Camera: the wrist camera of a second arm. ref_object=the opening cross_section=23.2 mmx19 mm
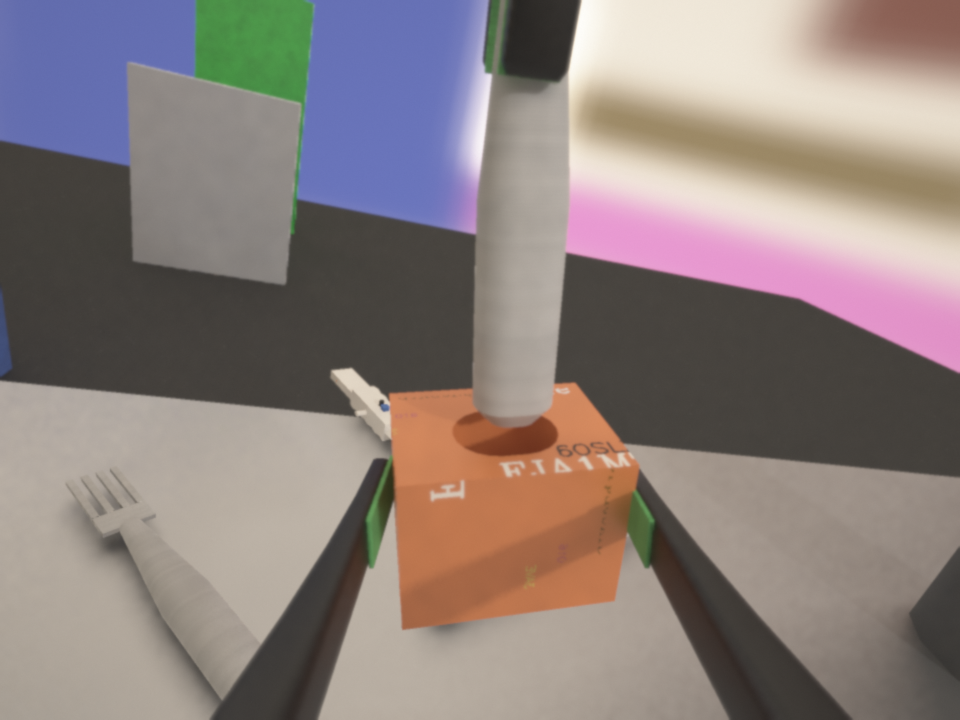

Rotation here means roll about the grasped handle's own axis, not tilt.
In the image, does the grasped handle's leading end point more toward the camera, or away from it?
away
